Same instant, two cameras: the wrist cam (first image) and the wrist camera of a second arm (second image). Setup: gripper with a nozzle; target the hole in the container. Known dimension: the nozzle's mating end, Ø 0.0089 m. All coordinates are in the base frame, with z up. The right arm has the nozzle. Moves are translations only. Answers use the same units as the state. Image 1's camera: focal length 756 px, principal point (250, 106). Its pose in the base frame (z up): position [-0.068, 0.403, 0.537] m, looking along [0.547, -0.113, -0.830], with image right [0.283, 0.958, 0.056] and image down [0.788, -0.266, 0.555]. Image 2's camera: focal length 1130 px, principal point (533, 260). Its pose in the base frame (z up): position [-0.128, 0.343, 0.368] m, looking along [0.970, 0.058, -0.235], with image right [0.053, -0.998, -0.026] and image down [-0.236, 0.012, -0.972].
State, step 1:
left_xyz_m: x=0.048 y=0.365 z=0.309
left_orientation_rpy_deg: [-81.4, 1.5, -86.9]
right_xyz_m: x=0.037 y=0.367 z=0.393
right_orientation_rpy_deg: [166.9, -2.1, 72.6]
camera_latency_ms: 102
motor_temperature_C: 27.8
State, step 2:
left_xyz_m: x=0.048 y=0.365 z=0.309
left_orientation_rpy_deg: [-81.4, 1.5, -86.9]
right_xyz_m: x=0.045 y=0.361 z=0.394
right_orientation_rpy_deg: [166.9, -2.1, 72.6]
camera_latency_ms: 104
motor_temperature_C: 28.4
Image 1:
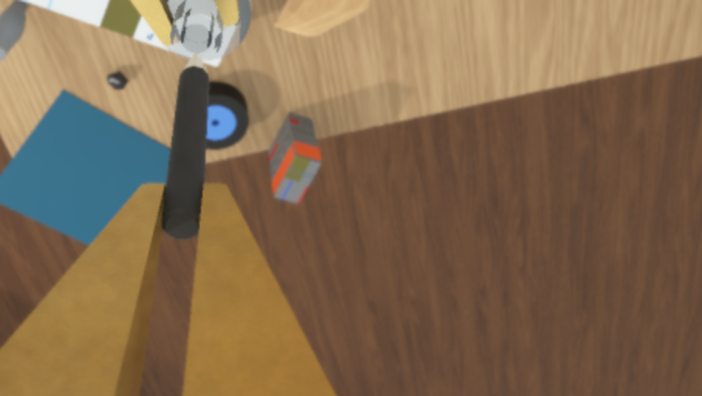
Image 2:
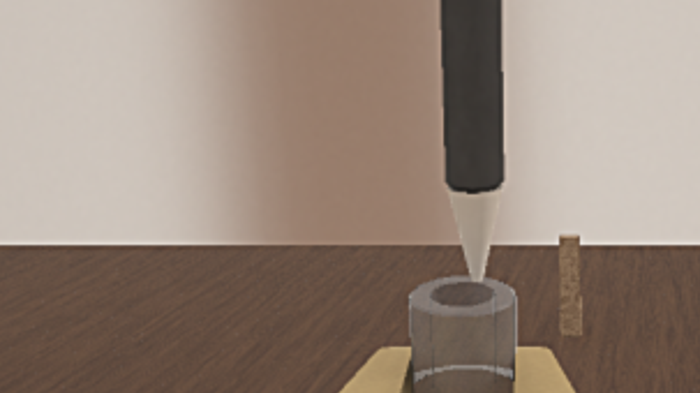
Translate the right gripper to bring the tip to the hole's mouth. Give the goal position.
x=0.039 y=0.363 z=0.393
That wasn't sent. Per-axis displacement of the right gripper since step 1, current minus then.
x=0.008 y=-0.006 z=0.001
